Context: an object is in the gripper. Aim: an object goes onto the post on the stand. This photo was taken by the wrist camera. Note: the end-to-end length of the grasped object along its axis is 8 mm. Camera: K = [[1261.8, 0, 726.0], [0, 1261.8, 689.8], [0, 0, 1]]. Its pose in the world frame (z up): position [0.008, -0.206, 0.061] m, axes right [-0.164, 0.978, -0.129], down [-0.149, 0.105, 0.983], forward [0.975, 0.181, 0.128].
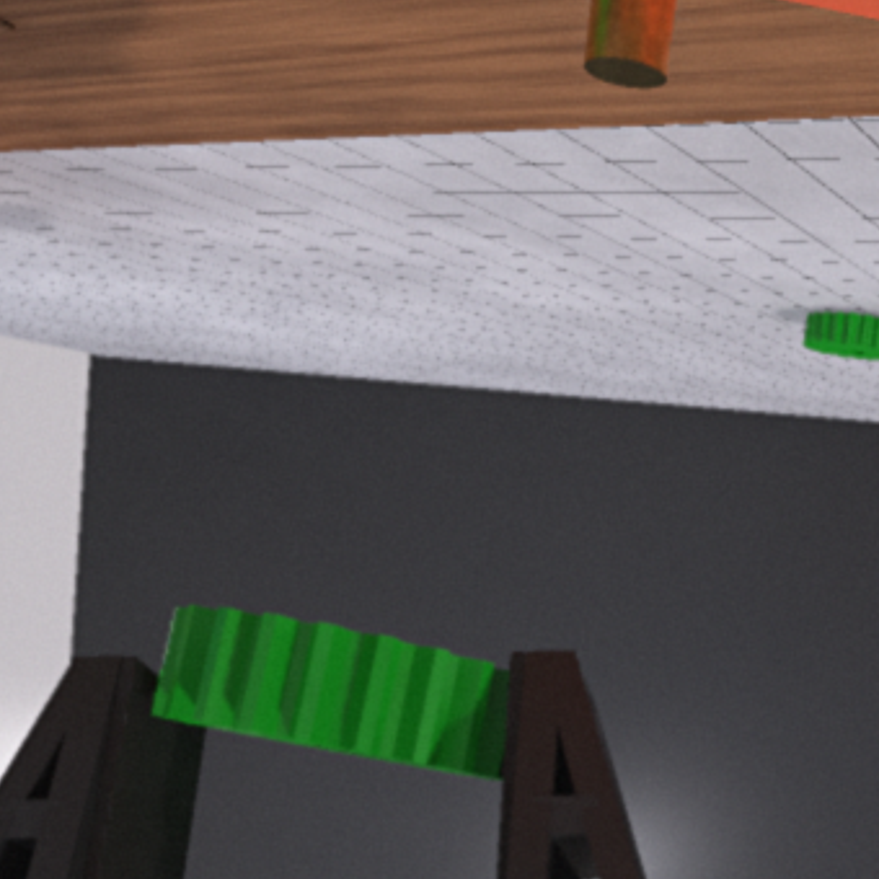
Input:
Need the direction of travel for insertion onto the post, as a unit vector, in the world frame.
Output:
[0.00, 0.00, -1.00]

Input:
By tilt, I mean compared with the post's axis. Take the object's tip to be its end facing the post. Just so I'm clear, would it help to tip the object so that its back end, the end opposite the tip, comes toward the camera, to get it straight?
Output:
No

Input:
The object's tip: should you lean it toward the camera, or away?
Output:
toward

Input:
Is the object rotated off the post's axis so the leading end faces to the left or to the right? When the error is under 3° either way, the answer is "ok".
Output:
right

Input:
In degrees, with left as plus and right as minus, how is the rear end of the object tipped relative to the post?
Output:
+6°

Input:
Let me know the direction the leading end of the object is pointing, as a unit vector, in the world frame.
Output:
[0.23, 0.09, -0.97]

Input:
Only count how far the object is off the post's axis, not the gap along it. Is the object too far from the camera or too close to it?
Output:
Too far from the camera, by 11.1 mm.

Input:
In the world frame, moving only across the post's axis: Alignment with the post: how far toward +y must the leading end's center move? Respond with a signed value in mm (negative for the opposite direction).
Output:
14.8

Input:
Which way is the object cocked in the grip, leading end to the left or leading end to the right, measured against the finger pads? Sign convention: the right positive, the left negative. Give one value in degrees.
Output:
11

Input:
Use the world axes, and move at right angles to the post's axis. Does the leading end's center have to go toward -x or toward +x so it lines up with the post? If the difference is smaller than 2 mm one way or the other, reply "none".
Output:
-x

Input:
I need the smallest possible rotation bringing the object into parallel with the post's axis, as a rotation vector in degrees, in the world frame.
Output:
[-5, 13, 0]
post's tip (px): (625, 73)
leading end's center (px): (365, 650)
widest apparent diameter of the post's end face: 84 px
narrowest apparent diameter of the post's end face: 28 px
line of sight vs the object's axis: 85°
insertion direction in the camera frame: [0.13, -0.98, -0.13]
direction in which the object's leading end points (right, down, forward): [0.18, -0.98, 0.12]
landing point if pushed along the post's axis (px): (419, 81)
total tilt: 14°
